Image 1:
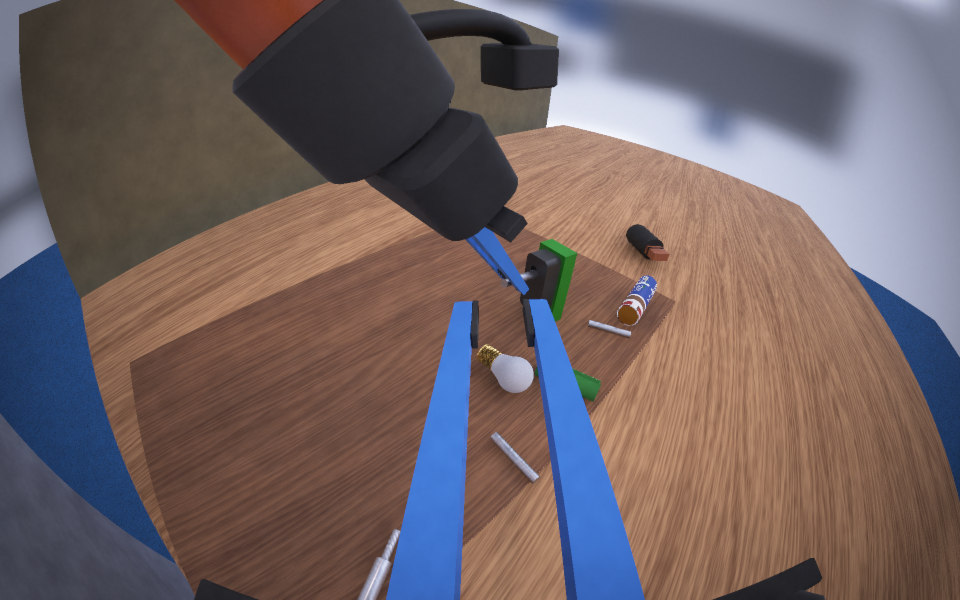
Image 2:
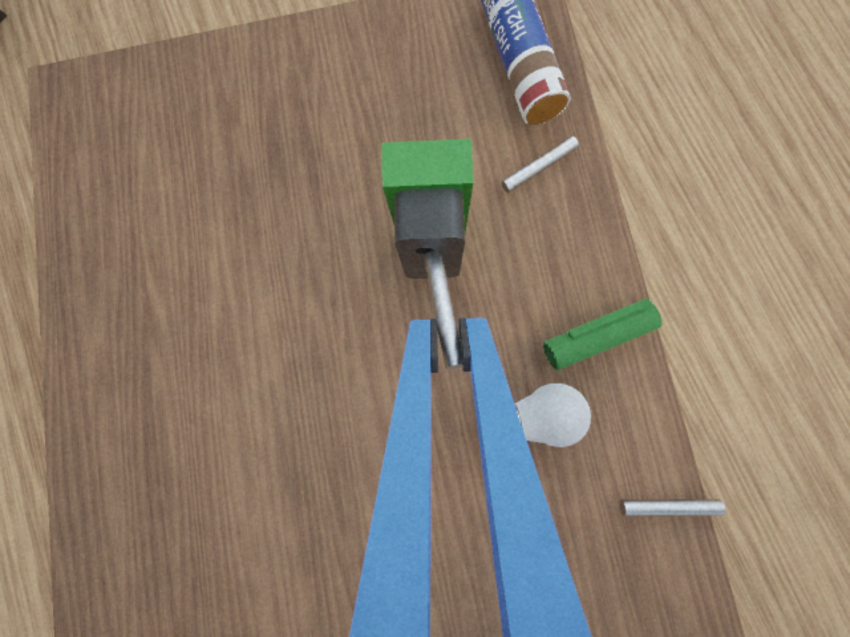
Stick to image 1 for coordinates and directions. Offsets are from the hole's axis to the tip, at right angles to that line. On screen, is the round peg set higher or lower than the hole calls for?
lower

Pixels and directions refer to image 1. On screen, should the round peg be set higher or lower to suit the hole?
higher

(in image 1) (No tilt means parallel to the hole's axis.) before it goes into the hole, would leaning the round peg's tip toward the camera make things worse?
no

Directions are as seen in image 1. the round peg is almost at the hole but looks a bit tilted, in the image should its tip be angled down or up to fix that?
its tip should be angled up.

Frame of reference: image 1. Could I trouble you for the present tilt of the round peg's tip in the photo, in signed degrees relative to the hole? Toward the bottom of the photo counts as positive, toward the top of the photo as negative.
+1.5°
